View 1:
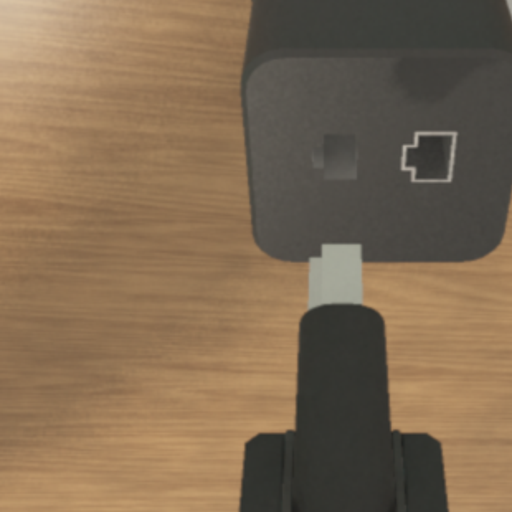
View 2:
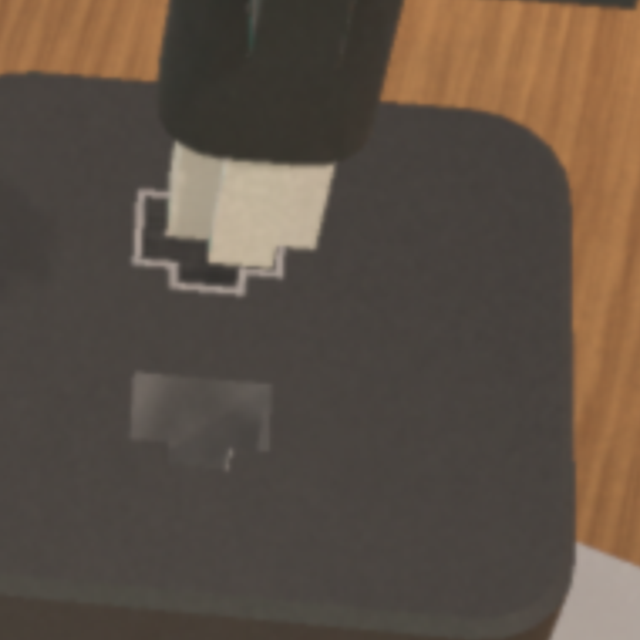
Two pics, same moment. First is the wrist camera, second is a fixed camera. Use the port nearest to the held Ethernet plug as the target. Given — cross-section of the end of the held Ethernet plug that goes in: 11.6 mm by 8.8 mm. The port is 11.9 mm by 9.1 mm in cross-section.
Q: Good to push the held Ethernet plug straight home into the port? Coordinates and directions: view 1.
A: Yes. It's lined up and straight, so slide it straight in.
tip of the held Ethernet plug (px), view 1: (341,266)
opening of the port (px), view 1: (340,157)
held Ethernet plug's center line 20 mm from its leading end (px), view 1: (342,360)
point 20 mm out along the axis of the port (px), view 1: (340,227)
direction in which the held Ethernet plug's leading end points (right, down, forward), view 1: [0.00, -0.63, 0.78]
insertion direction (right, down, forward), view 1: [0.00, -0.63, 0.78]
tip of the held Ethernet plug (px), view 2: (241,210)
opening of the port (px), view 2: (201,411)
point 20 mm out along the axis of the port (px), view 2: (227,280)
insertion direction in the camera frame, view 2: [0.01, 0.53, 0.85]
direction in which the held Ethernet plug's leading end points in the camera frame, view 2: [0.01, 0.53, 0.85]
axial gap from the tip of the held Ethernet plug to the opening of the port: 29.8 mm
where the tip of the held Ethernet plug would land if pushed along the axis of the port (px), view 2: (201,411)
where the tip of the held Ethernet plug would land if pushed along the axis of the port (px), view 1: (340,157)
